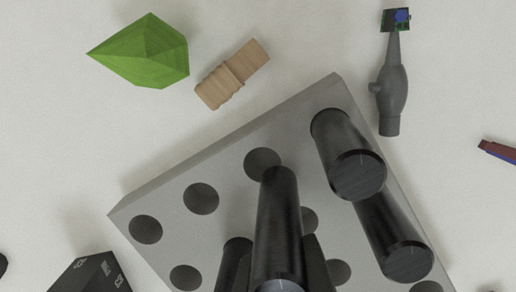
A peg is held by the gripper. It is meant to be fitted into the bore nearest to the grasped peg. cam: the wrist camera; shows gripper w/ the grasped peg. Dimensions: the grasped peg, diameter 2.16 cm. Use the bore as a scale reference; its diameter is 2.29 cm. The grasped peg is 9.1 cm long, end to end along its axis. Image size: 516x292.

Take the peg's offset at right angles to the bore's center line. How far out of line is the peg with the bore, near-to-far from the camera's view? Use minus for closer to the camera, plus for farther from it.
+9.3 mm
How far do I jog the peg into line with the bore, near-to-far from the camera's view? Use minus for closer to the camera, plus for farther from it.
-9.3 mm
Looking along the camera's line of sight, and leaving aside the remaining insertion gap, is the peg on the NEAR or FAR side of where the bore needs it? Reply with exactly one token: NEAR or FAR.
FAR
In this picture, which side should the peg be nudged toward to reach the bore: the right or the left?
It should be nudged toward the left.
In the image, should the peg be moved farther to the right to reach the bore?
No
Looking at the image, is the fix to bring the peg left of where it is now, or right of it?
The fix is to bring it left.
